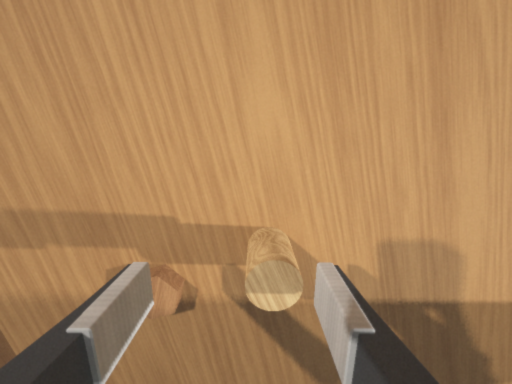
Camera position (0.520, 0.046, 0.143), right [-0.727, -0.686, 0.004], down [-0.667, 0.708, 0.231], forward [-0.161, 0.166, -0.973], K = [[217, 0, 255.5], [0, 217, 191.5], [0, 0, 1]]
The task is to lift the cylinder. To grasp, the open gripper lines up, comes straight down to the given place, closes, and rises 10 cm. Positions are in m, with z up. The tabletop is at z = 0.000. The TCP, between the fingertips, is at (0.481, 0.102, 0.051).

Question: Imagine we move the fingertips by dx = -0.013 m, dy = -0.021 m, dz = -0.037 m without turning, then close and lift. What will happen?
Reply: It's held firmly, and lifts cleanly.

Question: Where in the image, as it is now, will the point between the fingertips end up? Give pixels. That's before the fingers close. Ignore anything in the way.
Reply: (275, 238)

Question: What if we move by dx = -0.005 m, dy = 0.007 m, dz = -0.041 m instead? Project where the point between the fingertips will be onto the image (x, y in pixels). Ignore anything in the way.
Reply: (237, 255)

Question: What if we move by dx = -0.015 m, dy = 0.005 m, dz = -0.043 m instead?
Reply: (250, 261)

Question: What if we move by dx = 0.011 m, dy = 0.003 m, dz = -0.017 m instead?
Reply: (218, 256)
